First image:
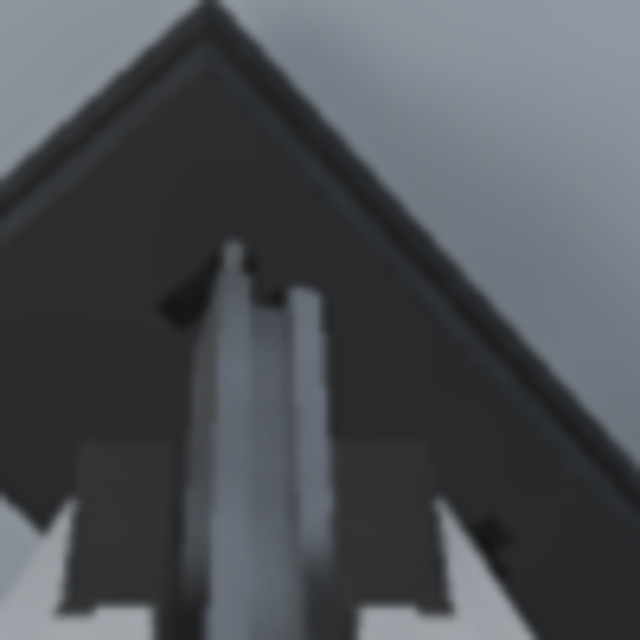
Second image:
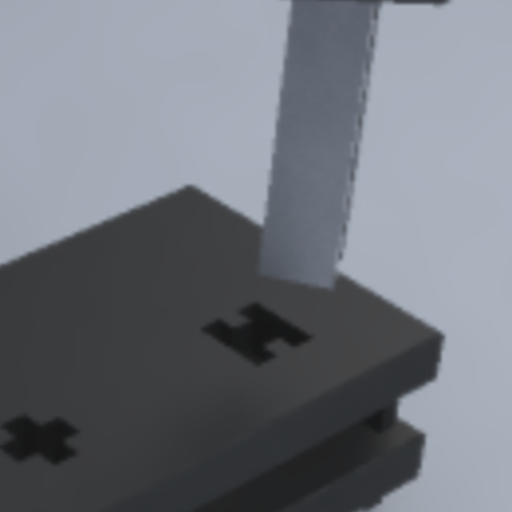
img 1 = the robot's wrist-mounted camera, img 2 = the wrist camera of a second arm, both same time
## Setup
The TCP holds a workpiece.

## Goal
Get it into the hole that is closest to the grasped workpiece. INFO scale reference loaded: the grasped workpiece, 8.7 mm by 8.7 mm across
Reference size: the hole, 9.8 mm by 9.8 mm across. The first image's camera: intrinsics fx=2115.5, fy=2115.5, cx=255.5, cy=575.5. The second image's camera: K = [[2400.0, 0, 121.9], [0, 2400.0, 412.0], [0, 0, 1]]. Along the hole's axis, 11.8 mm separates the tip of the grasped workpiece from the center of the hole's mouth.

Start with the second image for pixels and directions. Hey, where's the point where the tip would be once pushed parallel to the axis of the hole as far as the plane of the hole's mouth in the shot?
(290, 346)
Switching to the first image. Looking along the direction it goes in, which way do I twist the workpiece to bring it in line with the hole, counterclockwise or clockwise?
Twist it 32° clockwise.
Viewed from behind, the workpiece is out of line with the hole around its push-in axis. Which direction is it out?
Counterclockwise
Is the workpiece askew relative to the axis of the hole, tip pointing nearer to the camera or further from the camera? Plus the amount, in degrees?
0°
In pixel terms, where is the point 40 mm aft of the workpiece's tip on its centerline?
(256, 567)
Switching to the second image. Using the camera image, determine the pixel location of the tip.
(301, 262)
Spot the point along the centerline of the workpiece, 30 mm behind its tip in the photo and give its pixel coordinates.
(333, 29)
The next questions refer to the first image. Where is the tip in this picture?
(256, 325)
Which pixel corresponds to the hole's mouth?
(230, 310)
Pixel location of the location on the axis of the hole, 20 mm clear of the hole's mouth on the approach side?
(226, 408)
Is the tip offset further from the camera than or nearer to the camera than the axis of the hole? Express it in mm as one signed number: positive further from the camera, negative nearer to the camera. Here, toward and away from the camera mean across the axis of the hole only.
-3.9
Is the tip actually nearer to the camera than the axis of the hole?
Yes
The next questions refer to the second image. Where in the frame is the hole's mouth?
(256, 333)
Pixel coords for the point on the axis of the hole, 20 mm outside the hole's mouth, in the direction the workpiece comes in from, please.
(275, 188)
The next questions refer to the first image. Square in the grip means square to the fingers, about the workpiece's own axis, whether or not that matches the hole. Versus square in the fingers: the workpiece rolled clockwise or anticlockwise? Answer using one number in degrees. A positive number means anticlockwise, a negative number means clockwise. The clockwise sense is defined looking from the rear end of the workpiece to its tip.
-16
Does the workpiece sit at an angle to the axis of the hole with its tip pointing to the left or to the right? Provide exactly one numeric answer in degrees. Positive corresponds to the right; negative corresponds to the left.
0
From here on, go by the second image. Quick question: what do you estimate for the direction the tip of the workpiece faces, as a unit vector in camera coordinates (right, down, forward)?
[-0.07, 0.80, 0.59]
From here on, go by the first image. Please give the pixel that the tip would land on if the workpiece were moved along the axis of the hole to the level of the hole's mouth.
(257, 271)
